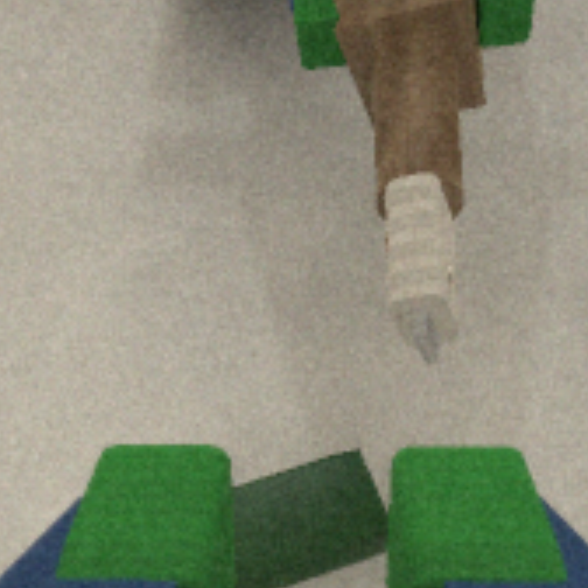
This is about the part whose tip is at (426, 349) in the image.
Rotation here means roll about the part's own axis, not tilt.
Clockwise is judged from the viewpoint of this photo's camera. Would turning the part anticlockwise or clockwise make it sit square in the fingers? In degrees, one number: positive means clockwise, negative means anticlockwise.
11.3
